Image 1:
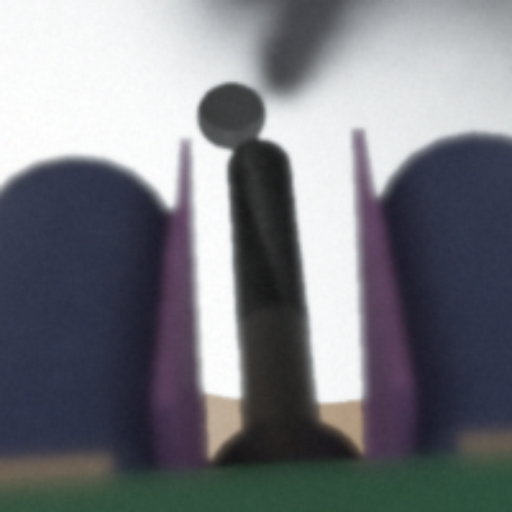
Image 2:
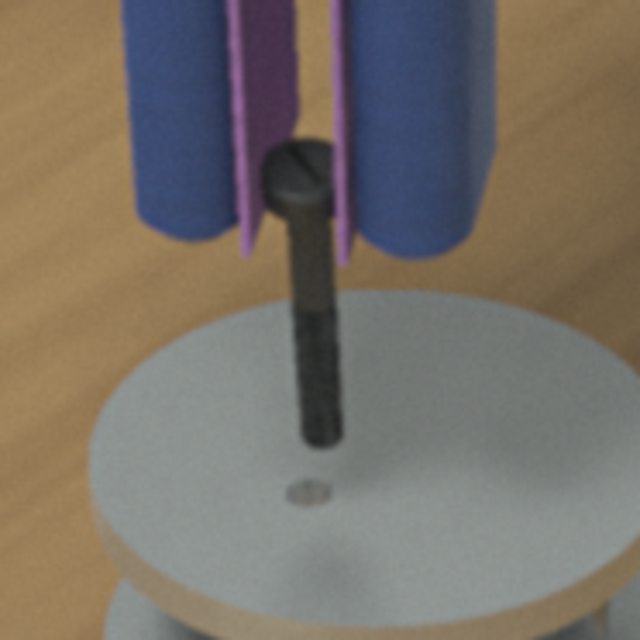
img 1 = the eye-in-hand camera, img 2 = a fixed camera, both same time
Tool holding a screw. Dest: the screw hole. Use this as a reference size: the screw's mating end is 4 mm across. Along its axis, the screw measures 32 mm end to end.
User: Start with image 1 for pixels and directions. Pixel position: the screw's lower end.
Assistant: [258, 166]
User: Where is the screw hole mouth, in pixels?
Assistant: [231, 116]
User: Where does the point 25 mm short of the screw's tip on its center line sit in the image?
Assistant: [282, 434]
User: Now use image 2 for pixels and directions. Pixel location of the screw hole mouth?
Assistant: [309, 493]
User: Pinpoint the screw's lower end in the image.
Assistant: [322, 435]
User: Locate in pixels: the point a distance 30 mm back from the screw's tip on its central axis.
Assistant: [306, 181]
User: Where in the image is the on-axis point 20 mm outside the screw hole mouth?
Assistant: [301, 300]
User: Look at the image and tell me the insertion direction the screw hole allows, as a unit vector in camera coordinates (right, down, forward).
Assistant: [-0.02, 0.76, 0.65]
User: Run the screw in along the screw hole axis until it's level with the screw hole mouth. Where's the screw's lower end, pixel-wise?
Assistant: [324, 501]
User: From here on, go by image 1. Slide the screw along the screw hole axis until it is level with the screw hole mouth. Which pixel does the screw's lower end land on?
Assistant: [258, 130]
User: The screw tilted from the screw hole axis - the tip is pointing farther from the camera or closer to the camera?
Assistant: Closer
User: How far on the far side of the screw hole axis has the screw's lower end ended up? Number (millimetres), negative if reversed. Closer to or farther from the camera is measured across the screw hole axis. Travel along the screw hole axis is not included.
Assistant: +0.9
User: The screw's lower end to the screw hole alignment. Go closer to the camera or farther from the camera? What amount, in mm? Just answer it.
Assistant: Closer, 0.9 mm
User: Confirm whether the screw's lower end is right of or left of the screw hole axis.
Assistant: Right
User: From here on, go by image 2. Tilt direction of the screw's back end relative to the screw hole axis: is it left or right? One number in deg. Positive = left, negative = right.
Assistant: +1
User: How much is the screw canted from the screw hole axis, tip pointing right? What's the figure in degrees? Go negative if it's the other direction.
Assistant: +1
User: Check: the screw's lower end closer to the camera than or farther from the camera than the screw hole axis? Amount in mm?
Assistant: Closer, 1.2 mm
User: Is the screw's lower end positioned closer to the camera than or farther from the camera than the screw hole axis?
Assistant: Closer
